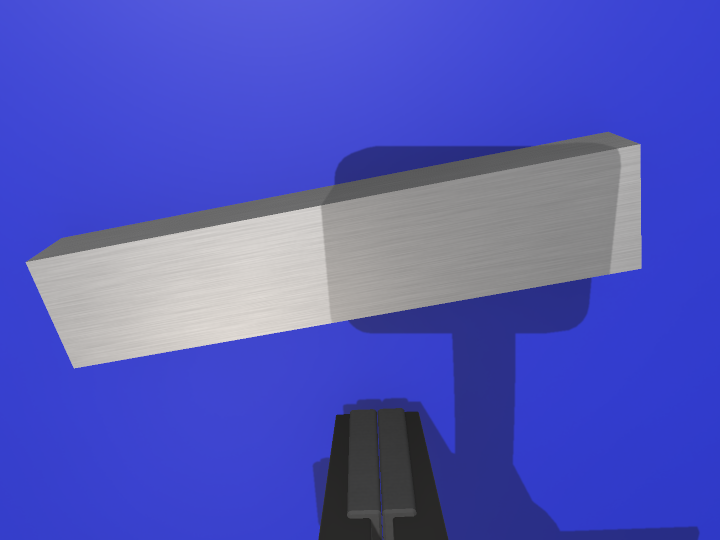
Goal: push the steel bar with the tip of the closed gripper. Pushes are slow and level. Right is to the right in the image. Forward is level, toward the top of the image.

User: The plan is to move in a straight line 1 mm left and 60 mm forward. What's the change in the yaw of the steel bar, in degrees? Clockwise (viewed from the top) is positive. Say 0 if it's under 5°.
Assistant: -17

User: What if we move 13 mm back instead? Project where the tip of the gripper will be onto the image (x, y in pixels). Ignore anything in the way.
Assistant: (377, 485)

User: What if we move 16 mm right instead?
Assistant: (440, 443)
